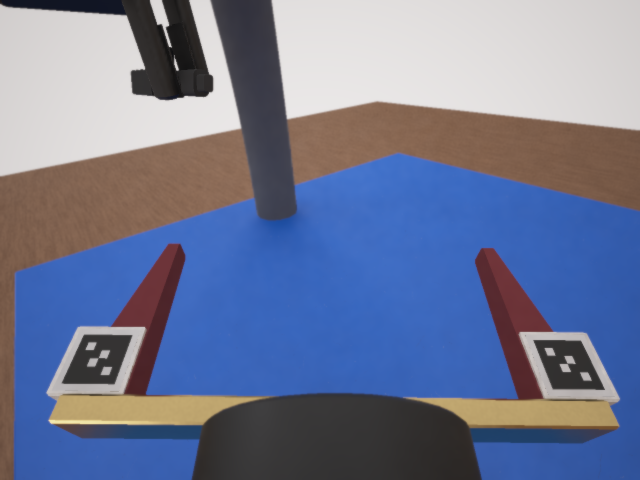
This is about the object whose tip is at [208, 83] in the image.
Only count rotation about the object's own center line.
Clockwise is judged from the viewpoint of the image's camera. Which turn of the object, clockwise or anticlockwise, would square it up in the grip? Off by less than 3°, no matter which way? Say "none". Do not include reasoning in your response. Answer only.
Anticlockwise
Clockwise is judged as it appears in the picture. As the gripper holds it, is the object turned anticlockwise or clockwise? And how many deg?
Clockwise, 17°
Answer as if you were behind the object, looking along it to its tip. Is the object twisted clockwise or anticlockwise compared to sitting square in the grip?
Anticlockwise
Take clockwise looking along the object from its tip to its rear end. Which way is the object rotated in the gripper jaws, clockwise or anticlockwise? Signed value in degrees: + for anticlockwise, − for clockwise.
-17
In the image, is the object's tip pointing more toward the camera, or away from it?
Toward
